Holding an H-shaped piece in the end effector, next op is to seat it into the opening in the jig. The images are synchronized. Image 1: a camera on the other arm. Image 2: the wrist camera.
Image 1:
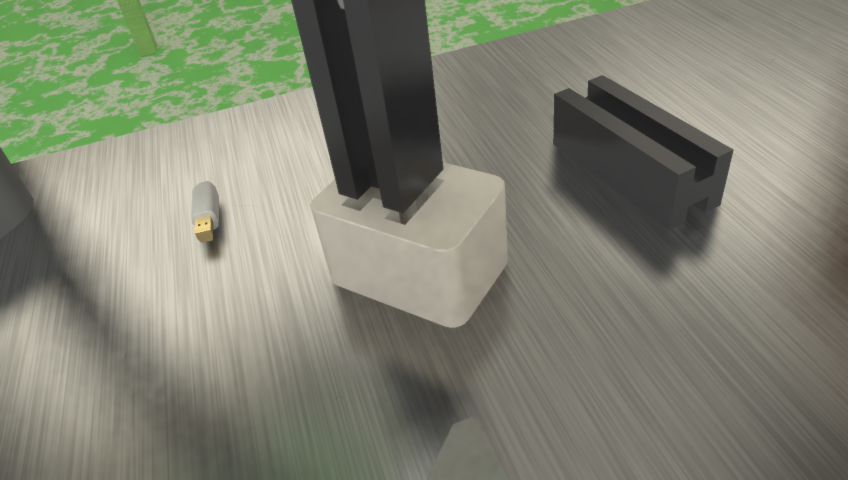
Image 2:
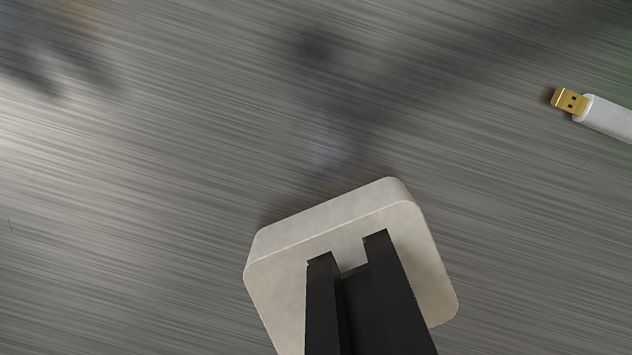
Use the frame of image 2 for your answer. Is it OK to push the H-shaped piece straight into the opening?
Yes. It's lined up and straight, so guide it straight in.
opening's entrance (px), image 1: (393, 192)
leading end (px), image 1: (391, 181)
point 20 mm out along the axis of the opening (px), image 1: (386, 153)
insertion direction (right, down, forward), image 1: [0.11, 0.75, 0.66]
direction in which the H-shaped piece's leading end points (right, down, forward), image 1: [0.11, 0.75, 0.66]
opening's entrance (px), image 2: (362, 281)
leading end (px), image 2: (363, 287)
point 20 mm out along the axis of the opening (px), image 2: (367, 303)
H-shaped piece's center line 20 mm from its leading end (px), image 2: (368, 310)
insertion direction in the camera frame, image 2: [0.00, -0.20, 0.98]
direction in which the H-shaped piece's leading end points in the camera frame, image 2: [-0.01, -0.20, 0.98]
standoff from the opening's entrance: 5.8 mm
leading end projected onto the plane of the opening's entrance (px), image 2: (362, 282)
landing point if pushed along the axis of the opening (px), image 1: (393, 192)
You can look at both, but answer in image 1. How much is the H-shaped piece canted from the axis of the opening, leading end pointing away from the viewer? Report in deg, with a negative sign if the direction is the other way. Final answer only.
0
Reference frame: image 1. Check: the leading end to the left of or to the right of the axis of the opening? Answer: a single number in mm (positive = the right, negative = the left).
0.0
